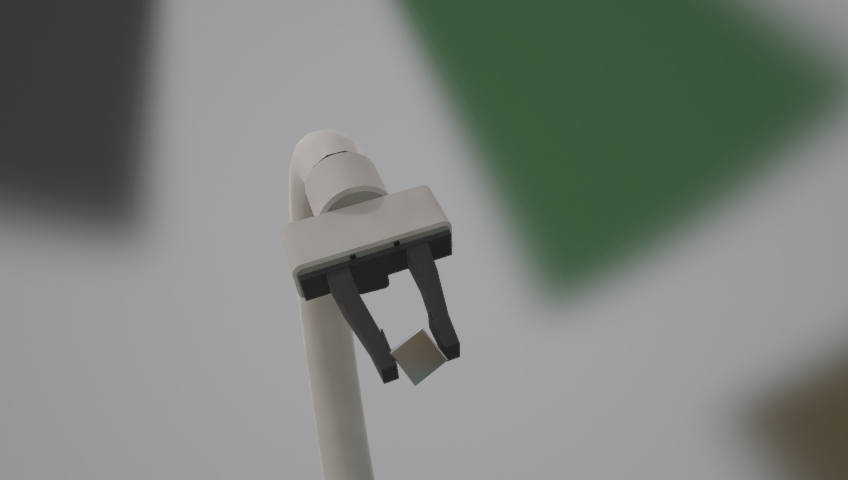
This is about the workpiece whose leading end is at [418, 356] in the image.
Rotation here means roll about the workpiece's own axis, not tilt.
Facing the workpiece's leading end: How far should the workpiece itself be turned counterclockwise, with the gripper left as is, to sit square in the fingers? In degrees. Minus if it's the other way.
-20

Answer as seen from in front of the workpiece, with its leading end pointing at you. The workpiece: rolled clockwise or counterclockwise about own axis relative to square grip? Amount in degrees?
Counterclockwise, 20°

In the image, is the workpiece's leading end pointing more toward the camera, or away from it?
Toward

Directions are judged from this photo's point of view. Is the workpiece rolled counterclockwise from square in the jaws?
Yes

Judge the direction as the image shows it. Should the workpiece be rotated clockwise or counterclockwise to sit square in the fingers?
Clockwise
